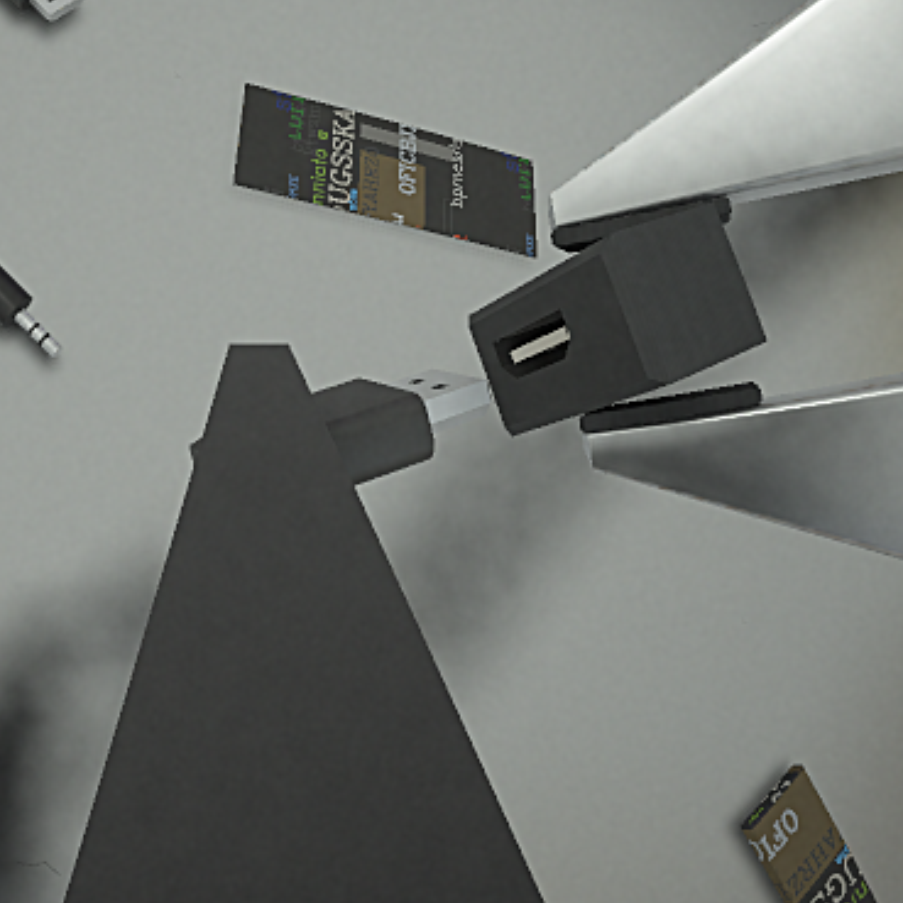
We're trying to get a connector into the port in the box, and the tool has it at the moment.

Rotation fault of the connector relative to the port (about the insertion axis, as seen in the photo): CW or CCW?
CW
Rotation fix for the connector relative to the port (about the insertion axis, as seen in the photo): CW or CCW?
CCW
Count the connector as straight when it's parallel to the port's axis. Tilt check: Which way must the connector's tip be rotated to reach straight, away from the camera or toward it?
The tip must be rotated 6.0° away from the camera.
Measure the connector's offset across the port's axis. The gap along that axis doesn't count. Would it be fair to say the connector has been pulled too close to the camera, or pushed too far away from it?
pushed
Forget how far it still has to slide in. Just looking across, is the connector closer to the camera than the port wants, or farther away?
farther away
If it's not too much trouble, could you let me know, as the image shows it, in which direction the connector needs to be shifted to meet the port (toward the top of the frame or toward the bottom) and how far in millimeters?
Toward the top of the frame, 2.1 mm
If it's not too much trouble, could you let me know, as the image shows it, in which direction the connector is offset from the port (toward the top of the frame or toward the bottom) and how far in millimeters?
Toward the bottom of the frame, 2.1 mm
